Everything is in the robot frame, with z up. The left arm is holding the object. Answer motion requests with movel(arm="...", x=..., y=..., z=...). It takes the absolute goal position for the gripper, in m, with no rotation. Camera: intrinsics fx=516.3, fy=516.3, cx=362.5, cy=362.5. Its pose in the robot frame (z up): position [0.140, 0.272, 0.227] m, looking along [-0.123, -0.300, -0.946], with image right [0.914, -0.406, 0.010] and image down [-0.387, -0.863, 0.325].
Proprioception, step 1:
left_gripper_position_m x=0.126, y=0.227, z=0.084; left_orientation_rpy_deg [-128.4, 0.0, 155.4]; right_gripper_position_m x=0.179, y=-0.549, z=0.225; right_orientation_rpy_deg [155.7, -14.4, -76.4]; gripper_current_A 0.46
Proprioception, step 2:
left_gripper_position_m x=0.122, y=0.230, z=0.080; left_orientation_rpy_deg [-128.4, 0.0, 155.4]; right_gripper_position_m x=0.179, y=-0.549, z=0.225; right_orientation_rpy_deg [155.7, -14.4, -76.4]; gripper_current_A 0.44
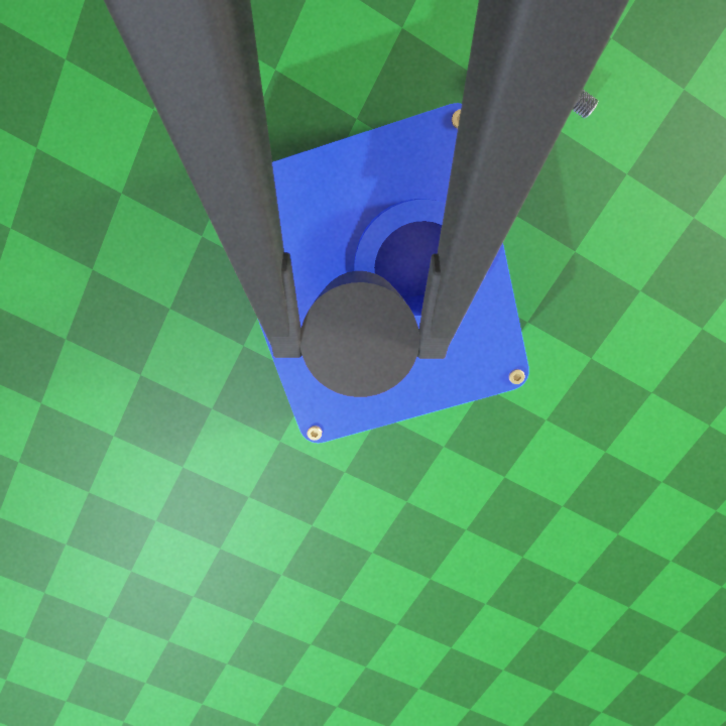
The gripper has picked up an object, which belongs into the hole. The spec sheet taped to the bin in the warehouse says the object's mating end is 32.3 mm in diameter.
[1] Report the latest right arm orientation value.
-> [155.7, -14.4, -76.4]
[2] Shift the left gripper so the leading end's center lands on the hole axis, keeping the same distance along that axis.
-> movel(arm="left", x=0.148, y=0.234, z=0.080)
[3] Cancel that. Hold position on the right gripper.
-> movel(arm="right", x=0.179, y=-0.549, z=0.225)
